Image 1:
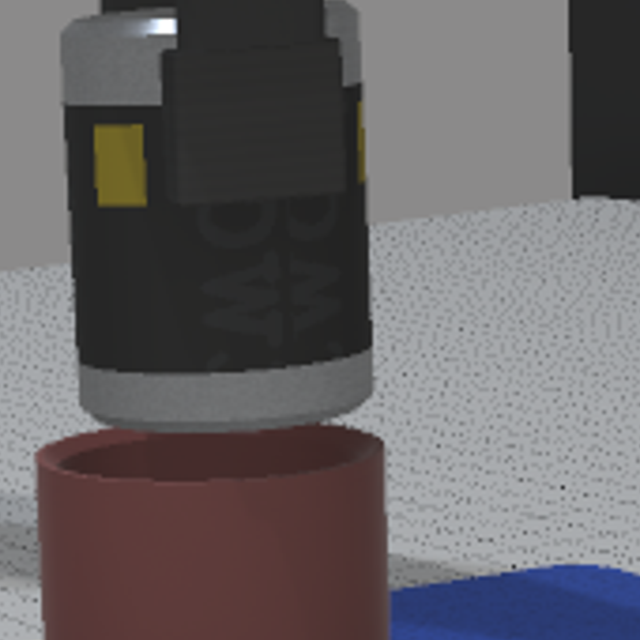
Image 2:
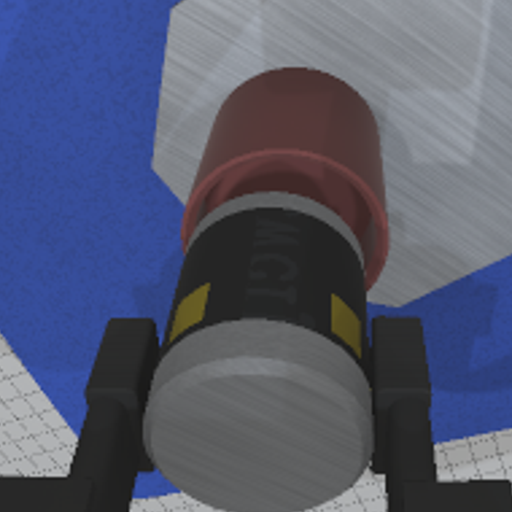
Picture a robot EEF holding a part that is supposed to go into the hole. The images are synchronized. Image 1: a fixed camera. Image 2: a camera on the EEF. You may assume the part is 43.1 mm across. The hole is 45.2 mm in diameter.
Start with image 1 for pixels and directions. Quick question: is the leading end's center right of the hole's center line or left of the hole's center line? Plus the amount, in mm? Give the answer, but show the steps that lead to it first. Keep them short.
Leading end at (225, 409), hole at (207, 449)
Gap along the axis ≈ 6.3 mm
Pushed straight in, it lands at (227, 450)
Its miss has a component of 19.8 px right
Scale that way ≈ 6.8 px/mm
Offset = 19.8 / 6.8 = 2.9 mm
=> right, 2.9 mm

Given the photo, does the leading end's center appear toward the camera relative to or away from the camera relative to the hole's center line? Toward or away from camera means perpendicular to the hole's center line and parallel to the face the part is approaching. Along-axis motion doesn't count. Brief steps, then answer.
Image 1: leading end at (225, 409), hole at (207, 449)
Image 2: leading end at (274, 265), hole at (284, 242)
Let g be the gap along the axis, d the offset away from image 1's camera, and s the offset to the right in image 1
s ≈ 2.9 mm
In image 1 it looks 5.9 mm out along the axis: 0.98 g + 0.19 d = 5.9
In image 2 it looks -1.8 mm across the axis (right is positive): 1.0 d - 0.09 s = -1.8
Solving: g = 6.3 mm, d = -1.5 mm
=> toward
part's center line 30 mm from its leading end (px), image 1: (216, 212)
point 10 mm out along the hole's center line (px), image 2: (282, 265)
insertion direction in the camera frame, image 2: [0.01, -0.70, 0.72]
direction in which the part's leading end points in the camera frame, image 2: [0.00, -0.69, 0.72]
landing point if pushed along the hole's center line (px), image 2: (276, 251)

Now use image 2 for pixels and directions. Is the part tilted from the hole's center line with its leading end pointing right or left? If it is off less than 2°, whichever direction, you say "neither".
neither
